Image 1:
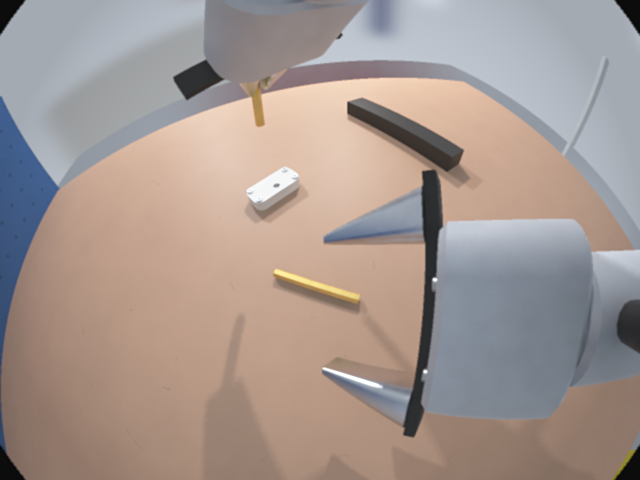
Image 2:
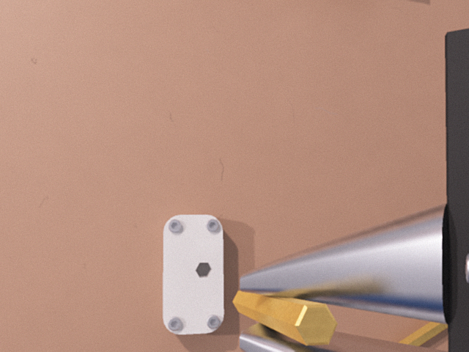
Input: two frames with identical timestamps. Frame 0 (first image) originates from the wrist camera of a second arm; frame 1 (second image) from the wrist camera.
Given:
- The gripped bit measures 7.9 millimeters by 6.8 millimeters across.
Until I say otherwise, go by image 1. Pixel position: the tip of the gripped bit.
(260, 125)
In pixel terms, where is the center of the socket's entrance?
(276, 185)
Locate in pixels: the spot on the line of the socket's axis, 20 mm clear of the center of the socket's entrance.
(272, 171)
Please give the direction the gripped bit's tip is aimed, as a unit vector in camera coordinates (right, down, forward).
[0.00, 0.63, 0.78]
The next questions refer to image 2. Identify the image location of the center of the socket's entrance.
(203, 270)
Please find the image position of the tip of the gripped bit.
(243, 301)
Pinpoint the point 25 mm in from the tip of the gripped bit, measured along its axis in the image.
(259, 306)
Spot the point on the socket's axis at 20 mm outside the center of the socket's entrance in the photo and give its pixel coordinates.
(207, 274)
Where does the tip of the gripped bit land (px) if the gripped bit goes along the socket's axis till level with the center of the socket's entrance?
(216, 276)
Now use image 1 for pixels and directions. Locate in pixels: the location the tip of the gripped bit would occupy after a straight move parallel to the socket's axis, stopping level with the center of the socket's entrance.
(277, 189)
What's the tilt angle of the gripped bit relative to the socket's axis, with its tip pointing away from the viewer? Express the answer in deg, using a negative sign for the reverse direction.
-2.4
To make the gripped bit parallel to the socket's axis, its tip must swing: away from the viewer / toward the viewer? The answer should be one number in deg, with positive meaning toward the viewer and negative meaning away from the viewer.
-2.4
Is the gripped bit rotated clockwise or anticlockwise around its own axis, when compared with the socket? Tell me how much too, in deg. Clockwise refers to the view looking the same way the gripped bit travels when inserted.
0.4° clockwise
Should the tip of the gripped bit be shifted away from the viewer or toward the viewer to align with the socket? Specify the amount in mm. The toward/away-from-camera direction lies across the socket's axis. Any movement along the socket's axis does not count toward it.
7 mm away
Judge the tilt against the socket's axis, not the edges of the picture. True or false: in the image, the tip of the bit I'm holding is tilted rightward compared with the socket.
False
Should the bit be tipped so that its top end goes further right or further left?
left
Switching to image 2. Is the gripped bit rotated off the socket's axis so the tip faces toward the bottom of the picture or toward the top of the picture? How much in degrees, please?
5.7° down
